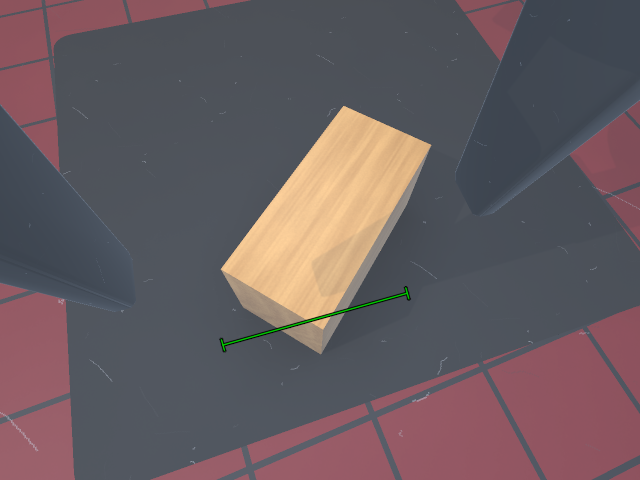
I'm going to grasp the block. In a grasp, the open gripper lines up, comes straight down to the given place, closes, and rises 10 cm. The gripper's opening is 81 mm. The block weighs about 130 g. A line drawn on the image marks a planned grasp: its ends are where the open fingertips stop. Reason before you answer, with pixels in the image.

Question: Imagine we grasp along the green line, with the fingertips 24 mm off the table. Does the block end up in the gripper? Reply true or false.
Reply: Open fingertips: [222, 345] and [407, 293]
Way in: clear.
The fingers overlap it by 27 mm from their tips.
They meet a corner or a slope.
That's too steep for friction to hold.
Answer: false
